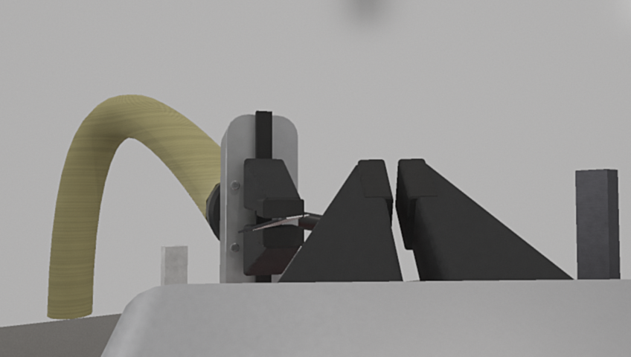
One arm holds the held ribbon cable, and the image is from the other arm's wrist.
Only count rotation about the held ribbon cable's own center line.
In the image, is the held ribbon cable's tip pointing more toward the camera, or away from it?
Toward

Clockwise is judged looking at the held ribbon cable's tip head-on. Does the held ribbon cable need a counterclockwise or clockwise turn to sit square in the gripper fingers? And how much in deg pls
Clockwise, 17.6 deg

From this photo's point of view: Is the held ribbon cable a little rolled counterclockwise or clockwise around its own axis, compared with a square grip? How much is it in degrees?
Counterclockwise, 17.6 deg

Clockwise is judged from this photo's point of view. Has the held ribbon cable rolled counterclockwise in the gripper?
Yes
